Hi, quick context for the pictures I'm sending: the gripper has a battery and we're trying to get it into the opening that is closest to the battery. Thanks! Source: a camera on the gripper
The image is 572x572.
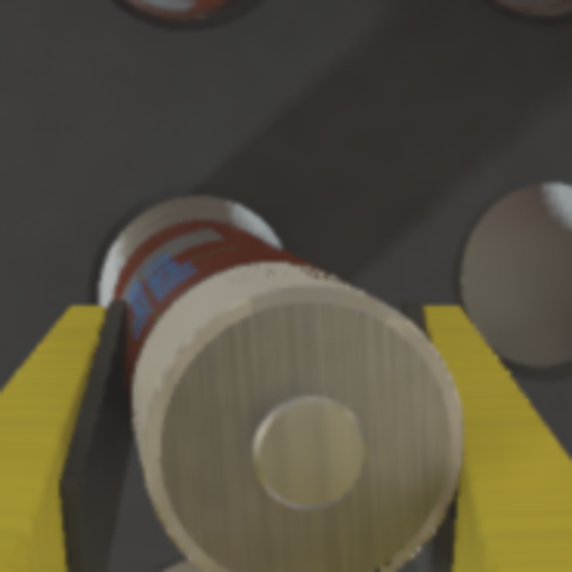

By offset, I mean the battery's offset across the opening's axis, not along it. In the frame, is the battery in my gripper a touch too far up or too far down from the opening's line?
down
